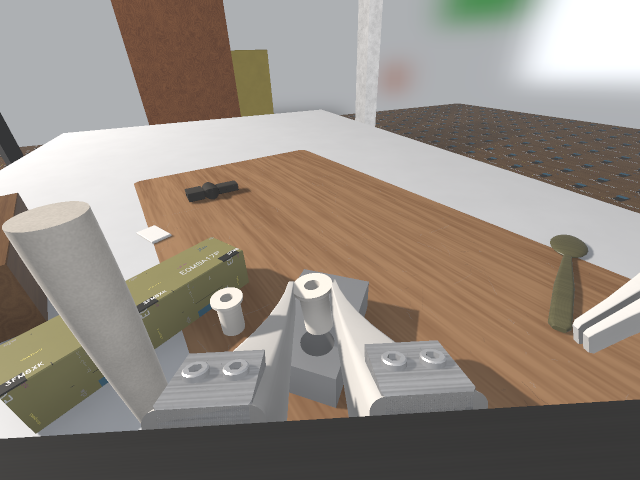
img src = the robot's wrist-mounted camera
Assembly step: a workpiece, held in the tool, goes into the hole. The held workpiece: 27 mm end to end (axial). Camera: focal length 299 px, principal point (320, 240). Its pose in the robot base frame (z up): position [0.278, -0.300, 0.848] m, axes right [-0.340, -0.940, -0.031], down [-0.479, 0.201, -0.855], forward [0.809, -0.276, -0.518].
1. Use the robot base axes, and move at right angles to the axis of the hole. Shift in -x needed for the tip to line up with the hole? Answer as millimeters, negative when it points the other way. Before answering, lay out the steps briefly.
Move right ≈ -1.5 mm, along [-0.30, -0.95, 0.00]
Move away from the camera ≈ -4.7 mm, along [0.95, -0.30, 0.00]
x: -1.5 × -0.3 + -4.7 × 0.95 = -4.0 mm
Final answer: 4.0
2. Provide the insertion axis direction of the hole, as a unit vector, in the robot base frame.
[0.00, 0.00, -1.00]
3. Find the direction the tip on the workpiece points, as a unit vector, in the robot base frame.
[-0.08, -0.08, -0.99]
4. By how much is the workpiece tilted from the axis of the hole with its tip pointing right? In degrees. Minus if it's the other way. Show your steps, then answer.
Tip at (319, 324)
20 mm back along its center line: (313, 295)
If it were straight, that would be at (317, 296)
The difference has a component of 4.0 px left
At about 1.99 px/mm, that's 4.0 / 1.99 = 2.0 mm
Its top leans asin(2.0 / 20) = 6° that way, so its tip points right
Final answer: 6
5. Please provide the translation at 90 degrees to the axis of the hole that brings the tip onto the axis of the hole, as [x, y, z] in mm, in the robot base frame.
[-4.1, 2.8, 0.0]
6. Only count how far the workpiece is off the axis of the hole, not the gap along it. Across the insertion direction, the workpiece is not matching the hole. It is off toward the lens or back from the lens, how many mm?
Back from the lens, 4.7 mm.
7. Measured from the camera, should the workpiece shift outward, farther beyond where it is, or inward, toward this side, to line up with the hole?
Inward
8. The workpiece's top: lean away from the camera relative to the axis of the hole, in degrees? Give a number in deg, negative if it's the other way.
3
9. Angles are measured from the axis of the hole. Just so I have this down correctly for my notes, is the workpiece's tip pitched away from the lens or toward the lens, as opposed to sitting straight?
Toward
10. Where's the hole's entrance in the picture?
(317, 341)
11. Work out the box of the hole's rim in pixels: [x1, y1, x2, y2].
[300, 328, 334, 356]
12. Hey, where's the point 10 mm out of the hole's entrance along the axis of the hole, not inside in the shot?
(316, 328)
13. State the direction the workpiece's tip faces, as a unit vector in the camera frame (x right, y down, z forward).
[0.13, 0.87, 0.48]
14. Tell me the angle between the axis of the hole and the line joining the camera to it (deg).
40 degrees
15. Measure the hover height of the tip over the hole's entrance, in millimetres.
7.9 mm
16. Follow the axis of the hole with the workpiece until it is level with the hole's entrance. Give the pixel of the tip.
(319, 334)
